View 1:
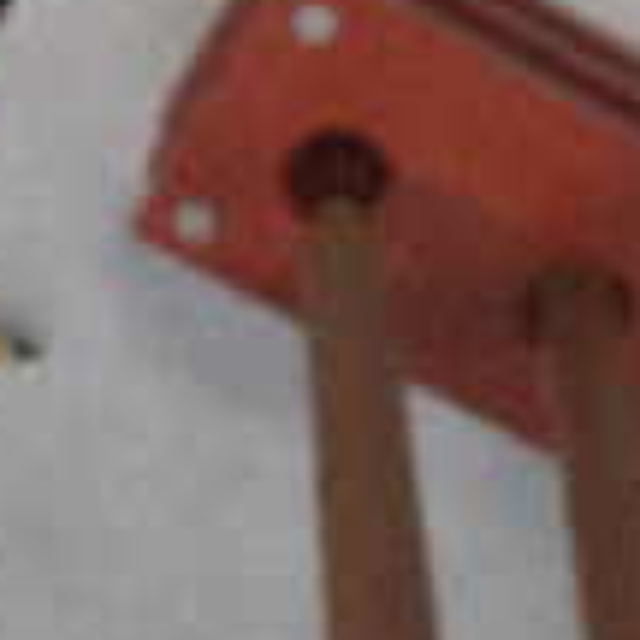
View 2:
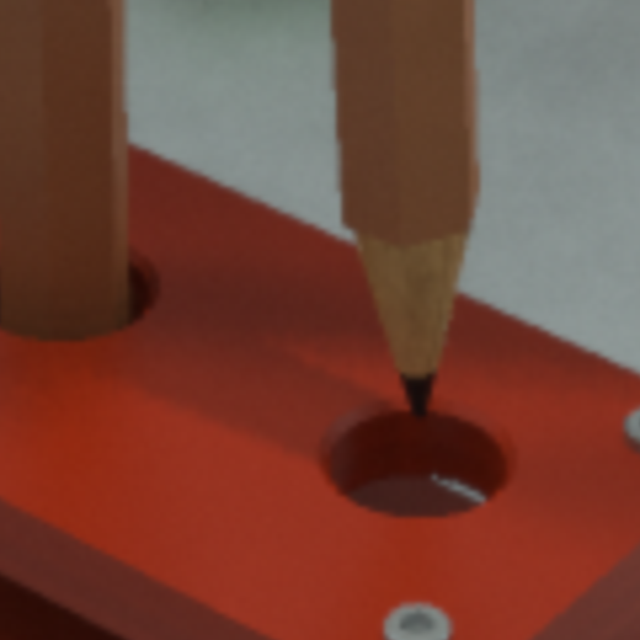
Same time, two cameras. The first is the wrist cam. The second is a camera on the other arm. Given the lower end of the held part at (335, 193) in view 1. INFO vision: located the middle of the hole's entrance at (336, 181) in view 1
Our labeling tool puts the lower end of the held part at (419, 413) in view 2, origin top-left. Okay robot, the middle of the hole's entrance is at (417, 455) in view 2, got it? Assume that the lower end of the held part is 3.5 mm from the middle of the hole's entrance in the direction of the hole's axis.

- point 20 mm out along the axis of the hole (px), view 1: (332, 257)
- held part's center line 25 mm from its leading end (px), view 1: (346, 293)
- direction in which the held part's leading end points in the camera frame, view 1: [-0.10, -0.30, 0.95]
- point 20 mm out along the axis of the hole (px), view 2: (426, 204)
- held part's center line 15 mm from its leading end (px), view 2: (411, 222)
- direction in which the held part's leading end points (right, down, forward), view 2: [0.00, 0.85, 0.53]
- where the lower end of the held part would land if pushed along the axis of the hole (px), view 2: (417, 456)
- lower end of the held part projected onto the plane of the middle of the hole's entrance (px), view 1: (336, 181)

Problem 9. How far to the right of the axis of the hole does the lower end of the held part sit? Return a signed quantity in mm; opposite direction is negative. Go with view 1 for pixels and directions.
0.0

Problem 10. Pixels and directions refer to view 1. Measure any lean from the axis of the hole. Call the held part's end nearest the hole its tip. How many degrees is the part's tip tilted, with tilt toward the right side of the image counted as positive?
-3.6°

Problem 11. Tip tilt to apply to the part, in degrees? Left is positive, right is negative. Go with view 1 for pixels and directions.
-3.6°

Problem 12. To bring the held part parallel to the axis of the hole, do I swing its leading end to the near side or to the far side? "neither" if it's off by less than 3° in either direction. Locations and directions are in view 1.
neither
